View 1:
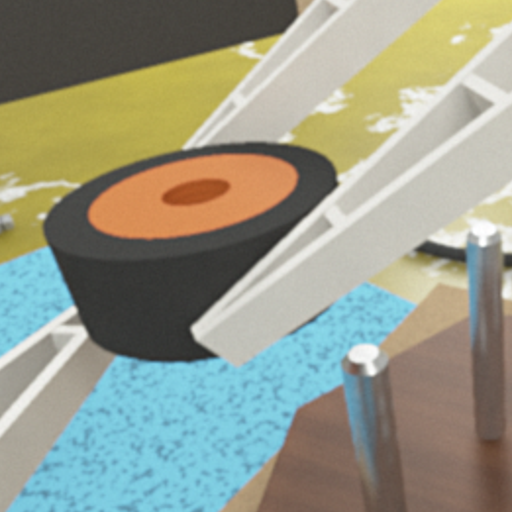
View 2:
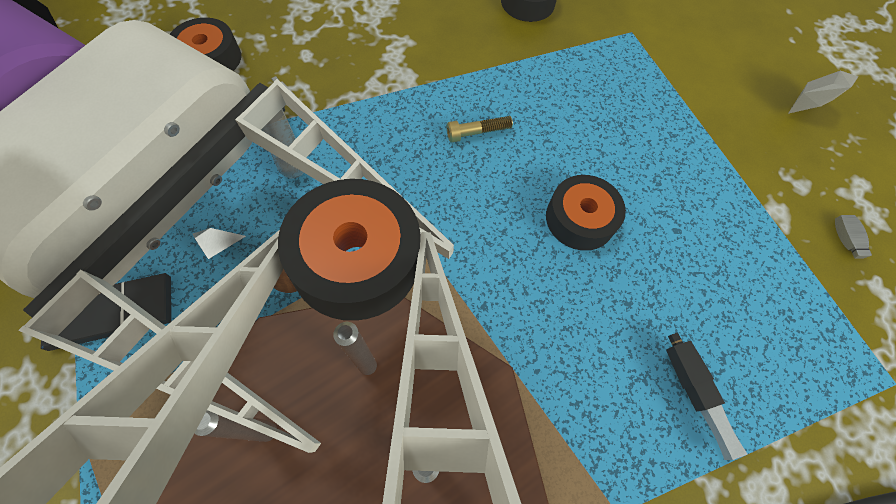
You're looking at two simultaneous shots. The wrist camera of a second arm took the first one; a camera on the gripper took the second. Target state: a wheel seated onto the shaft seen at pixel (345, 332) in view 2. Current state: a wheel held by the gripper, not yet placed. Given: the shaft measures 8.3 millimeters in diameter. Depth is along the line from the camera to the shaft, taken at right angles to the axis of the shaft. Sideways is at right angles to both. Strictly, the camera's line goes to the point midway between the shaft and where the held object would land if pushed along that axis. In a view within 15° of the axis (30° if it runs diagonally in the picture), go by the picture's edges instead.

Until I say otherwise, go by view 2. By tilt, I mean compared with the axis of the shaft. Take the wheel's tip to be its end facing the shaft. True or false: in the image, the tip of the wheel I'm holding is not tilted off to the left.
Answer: False

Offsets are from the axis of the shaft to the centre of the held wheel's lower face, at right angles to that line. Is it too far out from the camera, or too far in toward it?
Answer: Too far out from the camera, 14.0 mm.

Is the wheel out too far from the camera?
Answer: Yes

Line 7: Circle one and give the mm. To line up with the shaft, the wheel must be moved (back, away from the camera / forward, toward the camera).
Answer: Forward, toward the camera, 14.0 mm

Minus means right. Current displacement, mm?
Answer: -13.4 mm

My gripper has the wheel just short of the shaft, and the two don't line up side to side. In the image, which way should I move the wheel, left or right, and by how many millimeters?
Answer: Left, 13.4 mm
